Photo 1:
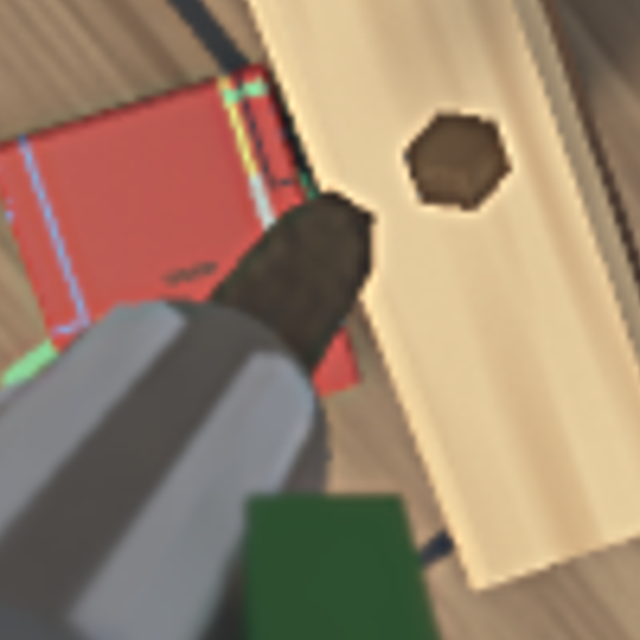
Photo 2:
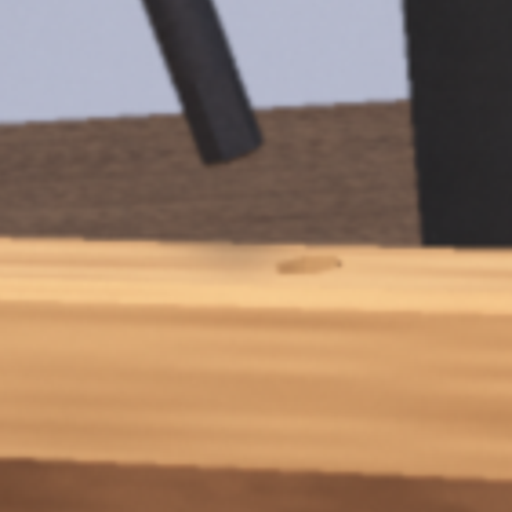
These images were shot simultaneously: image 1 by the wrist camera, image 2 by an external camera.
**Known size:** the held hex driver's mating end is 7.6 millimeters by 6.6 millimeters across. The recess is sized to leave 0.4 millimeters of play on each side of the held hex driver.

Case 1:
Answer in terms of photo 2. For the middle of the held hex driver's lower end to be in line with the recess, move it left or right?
Right
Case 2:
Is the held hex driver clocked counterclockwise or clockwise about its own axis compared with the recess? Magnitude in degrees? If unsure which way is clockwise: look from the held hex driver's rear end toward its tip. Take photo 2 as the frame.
Clockwise, 21 deg
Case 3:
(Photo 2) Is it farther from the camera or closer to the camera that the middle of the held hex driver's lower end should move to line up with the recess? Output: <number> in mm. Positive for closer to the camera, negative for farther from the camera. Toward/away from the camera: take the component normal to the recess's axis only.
-7.3
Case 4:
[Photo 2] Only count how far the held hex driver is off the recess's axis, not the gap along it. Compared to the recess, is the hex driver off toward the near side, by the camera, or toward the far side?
Toward the near side, 7.3 mm.
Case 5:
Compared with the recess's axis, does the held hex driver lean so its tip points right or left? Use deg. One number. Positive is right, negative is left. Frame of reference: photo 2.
+15
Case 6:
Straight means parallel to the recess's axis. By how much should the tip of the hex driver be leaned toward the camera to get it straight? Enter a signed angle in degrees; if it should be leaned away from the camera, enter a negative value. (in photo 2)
-5°
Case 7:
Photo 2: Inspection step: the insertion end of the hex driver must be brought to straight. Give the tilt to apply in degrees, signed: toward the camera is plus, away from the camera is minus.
-5°
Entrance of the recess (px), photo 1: (457, 161)
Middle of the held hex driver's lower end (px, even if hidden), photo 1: (328, 240)
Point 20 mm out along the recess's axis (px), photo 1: (480, 257)
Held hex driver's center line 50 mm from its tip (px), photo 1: (256, 341)
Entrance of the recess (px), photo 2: (308, 265)
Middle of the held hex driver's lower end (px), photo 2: (235, 156)
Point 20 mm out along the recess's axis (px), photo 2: (293, 98)
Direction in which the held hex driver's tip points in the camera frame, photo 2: [0.33, 0.94, 0.13]
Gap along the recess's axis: 15.6 mm
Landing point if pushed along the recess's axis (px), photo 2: (247, 289)
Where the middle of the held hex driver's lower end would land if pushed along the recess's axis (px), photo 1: (318, 166)
